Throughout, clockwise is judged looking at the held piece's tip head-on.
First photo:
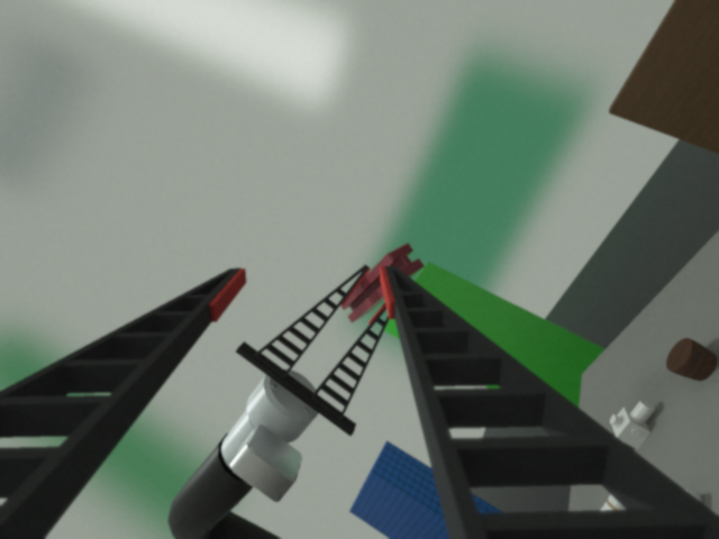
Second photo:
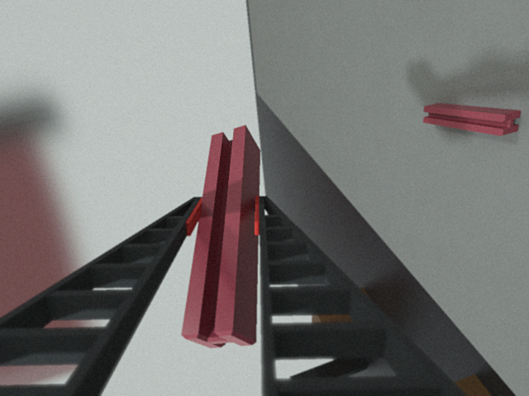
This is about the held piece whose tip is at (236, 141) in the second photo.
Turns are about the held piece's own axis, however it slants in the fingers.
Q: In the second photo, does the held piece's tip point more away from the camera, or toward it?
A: Away

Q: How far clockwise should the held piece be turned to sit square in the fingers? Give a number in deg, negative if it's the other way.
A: -22

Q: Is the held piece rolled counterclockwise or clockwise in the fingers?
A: Clockwise
